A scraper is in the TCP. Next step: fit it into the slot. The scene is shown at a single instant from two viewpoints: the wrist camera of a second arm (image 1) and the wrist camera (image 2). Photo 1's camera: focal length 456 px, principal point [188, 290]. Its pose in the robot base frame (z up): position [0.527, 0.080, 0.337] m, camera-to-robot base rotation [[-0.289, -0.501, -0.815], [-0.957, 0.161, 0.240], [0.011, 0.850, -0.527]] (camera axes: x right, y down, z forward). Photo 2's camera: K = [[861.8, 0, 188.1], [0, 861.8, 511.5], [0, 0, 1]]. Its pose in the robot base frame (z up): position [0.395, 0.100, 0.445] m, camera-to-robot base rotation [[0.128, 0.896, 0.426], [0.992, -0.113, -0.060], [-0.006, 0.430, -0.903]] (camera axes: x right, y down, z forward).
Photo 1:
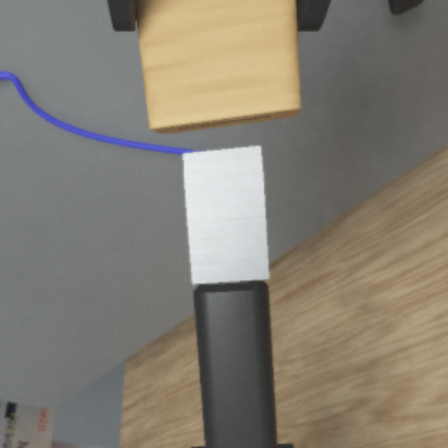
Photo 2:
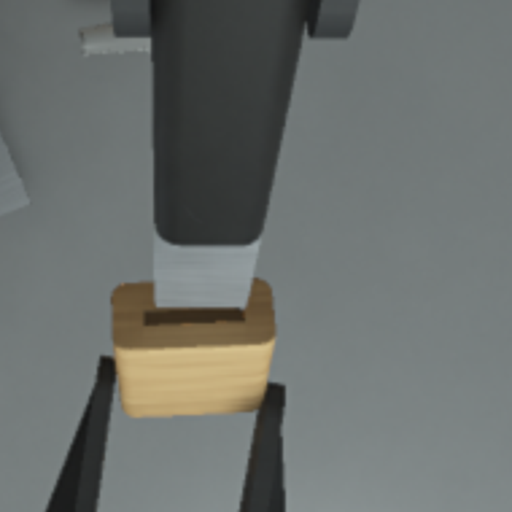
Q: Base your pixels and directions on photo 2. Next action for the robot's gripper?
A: Tilt the scraper's back end 6.5° to the far side, pivoting on its leading end. Roll it 2.9° counterclockwise, as seen from its back end. Shift the scraper 1.5 mm left and 2.0 mm to the far side. Then guide it straight in.

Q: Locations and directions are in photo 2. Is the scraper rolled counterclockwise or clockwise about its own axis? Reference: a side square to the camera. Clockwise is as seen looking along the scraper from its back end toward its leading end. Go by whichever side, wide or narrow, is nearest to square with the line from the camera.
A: Counterclockwise
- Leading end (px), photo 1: [221, 150]
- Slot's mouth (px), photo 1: [224, 122]
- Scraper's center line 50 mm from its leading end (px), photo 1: [233, 325]
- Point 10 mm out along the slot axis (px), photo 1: [227, 159]
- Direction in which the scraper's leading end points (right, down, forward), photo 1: [-0.08, -0.99, -0.13]
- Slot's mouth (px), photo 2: [194, 315]
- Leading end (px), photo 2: [200, 306]
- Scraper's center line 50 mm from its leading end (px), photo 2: [212, 179]
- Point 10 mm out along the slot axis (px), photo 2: [194, 292]
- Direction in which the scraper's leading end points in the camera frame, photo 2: [-0.03, 0.24, 0.97]
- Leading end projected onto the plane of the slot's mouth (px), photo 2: [199, 323]
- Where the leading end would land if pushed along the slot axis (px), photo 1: [219, 122]
